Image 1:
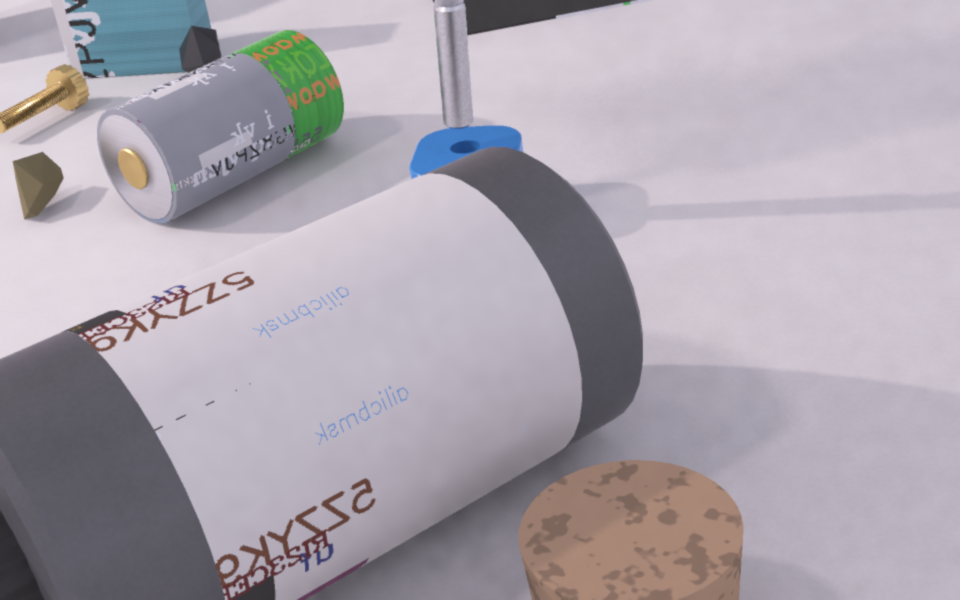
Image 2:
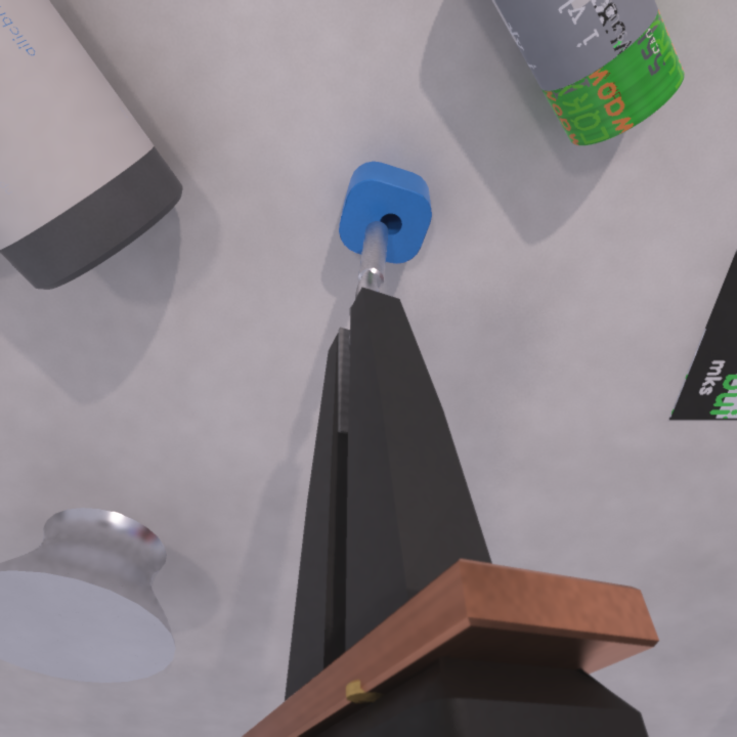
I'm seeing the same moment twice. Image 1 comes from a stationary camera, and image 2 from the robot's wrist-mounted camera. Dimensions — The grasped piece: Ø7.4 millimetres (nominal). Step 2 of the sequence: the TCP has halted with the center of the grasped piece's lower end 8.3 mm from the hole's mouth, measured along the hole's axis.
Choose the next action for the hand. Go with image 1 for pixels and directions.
Tilt the grasped piece's back end 3° left, pivoting on its leading end. Move the grasped piece 0.8 mm right and 4.5 mm away from the camera. Then push it straight in.
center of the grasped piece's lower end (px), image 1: (458, 123)
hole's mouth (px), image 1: (465, 146)
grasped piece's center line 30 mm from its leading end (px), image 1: (449, 5)
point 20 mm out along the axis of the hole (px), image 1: (454, 71)
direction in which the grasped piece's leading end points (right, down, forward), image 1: [0.07, 0.85, 0.53]
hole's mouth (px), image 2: (390, 224)
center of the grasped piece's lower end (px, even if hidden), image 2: (377, 230)
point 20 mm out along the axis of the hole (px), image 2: (390, 250)
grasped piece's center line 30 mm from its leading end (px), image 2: (370, 280)
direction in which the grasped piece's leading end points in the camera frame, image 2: [0.07, -0.65, 0.76]
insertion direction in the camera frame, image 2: [0.04, -0.61, 0.79]
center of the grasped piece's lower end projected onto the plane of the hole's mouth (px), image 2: (377, 220)
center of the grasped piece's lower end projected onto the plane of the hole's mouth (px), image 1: (462, 154)
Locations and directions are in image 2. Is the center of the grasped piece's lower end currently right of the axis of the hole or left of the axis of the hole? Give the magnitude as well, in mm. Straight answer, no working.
left, 4.4 mm
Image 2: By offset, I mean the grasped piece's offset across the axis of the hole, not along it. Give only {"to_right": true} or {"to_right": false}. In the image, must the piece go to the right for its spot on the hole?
{"to_right": true}
